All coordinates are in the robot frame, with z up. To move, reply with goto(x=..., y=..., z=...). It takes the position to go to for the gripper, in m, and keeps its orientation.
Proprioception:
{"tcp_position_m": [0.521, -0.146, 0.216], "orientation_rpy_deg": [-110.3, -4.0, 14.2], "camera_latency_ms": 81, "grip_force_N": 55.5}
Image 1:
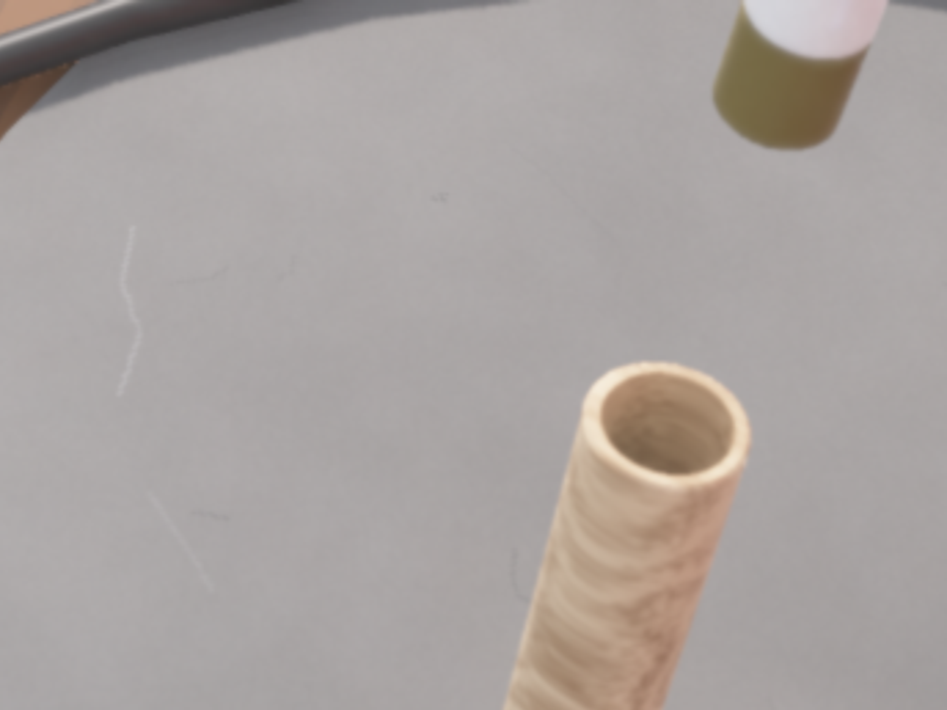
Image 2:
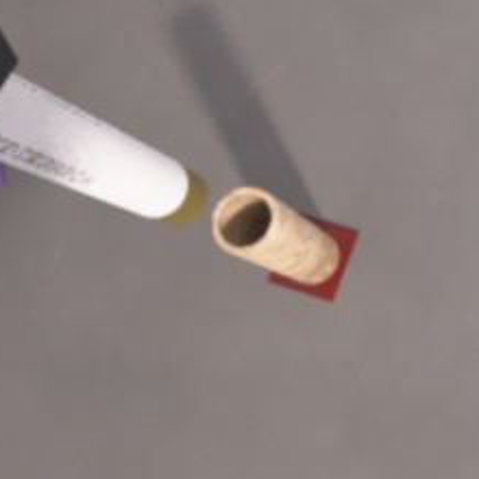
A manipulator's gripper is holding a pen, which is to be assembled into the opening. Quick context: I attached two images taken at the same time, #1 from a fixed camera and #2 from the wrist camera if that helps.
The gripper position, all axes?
[0.521, -0.146, 0.216]
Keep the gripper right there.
goto(x=0.521, y=-0.146, z=0.216)
